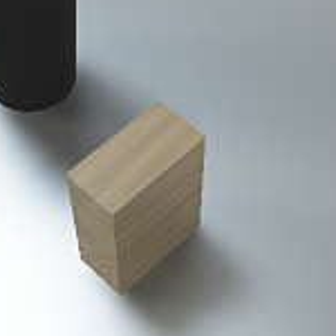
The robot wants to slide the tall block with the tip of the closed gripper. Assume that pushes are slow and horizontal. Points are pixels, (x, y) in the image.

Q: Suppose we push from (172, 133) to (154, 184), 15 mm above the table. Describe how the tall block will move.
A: It slides along with almost no turn.
